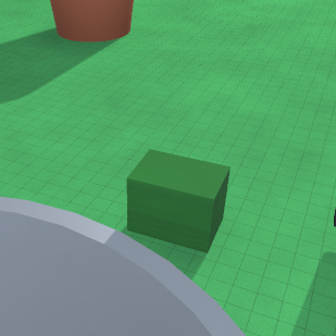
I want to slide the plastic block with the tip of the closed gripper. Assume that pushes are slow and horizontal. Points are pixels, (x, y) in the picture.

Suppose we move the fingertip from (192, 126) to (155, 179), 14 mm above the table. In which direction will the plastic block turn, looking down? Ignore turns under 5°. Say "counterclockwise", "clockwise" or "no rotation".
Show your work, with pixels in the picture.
In the picture, it goes mostly down.
The center of mass is at (177, 199).
The push's line passes left of the center of mass.
Pushing down, left of the center of mass, turns it counterclockwise.
Answer: counterclockwise
